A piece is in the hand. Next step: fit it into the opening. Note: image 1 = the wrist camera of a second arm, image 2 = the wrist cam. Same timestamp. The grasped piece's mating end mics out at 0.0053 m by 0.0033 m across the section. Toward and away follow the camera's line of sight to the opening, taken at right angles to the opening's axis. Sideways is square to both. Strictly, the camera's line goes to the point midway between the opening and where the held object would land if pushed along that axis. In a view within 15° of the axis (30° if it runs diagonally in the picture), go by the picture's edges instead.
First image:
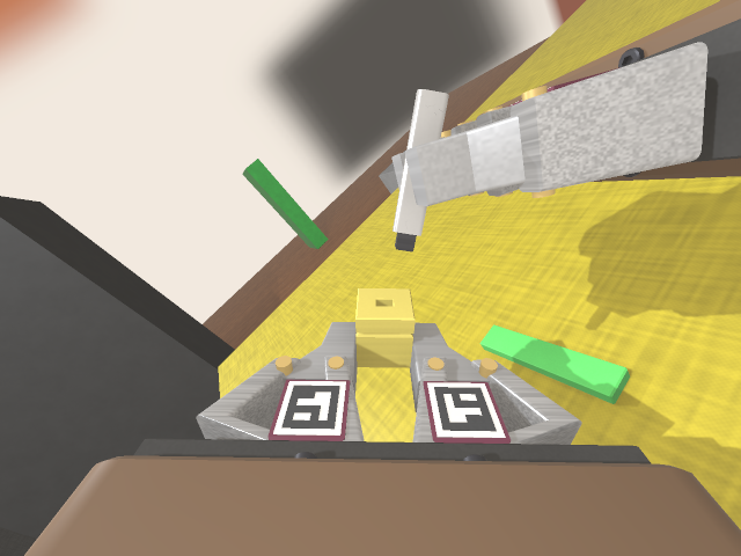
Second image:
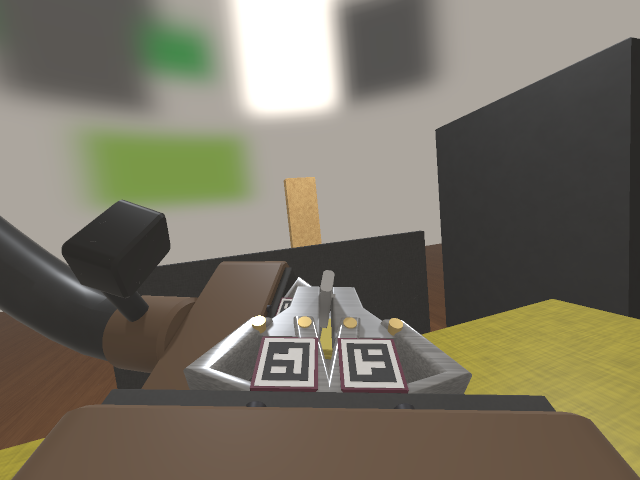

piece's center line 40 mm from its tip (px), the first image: [431, 99]
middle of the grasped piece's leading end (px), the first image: [403, 250]
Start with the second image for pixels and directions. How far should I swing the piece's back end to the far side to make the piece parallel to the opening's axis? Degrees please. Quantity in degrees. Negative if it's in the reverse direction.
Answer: 18
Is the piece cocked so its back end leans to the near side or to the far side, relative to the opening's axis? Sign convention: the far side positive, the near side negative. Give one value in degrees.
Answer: -18
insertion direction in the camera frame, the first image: [0.00, 0.84, 0.55]
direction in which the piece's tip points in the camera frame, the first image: [-0.16, 0.96, 0.24]
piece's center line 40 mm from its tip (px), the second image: [327, 282]
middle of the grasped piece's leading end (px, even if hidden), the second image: [324, 322]
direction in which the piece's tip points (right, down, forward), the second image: [-0.02, 0.61, 0.80]
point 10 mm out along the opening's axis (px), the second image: [330, 323]
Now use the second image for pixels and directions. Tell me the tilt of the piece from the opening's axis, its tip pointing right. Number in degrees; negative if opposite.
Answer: -11
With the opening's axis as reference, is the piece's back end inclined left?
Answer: no
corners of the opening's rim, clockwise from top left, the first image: [376, 298], [392, 299], [393, 305], [376, 305]
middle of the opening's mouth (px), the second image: [335, 333]
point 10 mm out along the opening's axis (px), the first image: [385, 276]
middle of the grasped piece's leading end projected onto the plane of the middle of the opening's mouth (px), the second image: [334, 342]
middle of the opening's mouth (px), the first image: [384, 302]
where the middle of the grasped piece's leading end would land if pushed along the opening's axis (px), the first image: [400, 302]
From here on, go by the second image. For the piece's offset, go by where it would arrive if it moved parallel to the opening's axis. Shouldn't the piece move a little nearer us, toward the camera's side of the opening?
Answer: No
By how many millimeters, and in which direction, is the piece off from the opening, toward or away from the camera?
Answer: 4.2 mm toward the camera
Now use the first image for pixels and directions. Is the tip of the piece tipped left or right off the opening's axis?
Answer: left
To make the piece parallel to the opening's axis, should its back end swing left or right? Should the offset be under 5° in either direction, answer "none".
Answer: left
